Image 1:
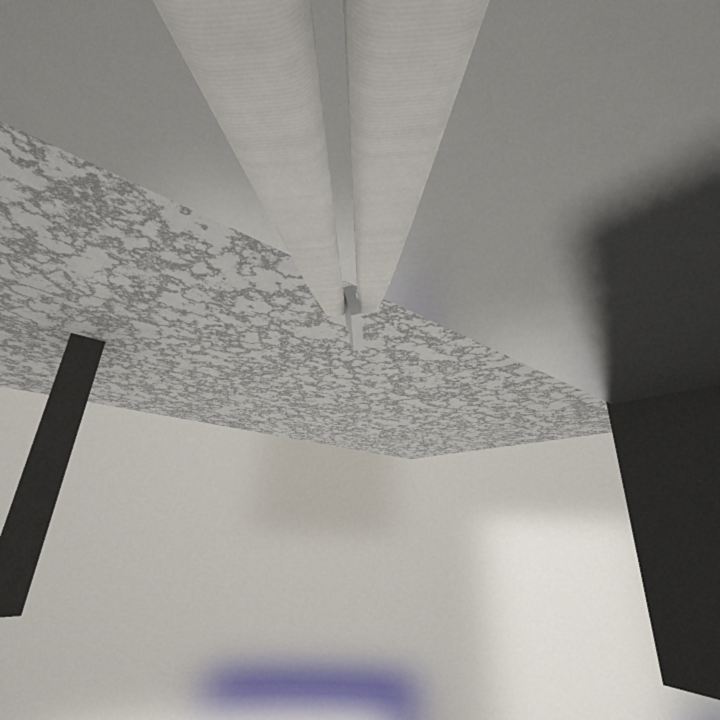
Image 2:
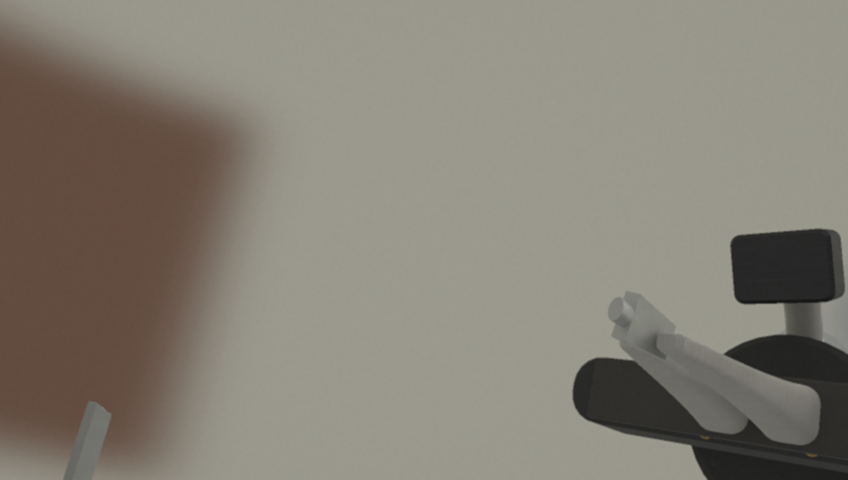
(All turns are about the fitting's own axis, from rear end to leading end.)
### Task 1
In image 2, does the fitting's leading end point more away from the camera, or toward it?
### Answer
toward
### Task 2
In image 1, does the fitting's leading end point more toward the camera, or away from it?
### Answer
away
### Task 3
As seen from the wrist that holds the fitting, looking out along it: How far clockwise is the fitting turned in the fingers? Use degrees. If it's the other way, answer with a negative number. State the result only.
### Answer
-10
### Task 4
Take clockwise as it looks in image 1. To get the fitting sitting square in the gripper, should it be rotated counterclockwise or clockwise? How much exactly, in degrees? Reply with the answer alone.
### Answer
10 deg clockwise
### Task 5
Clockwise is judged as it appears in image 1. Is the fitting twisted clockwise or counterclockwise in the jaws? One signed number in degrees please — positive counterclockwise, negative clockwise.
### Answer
10
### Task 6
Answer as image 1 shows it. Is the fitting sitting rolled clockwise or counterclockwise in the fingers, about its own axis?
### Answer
counterclockwise
